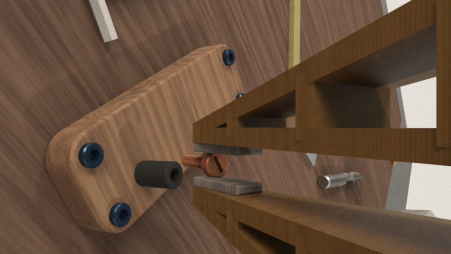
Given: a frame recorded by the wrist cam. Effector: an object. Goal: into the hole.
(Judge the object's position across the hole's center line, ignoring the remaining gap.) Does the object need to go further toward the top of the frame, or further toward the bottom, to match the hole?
Further toward the bottom
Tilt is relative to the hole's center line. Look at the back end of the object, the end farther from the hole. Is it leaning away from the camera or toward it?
Toward it
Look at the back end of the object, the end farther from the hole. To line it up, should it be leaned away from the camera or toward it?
Away
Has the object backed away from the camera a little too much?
Yes
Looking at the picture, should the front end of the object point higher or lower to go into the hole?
lower
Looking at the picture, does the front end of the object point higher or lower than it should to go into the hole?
higher
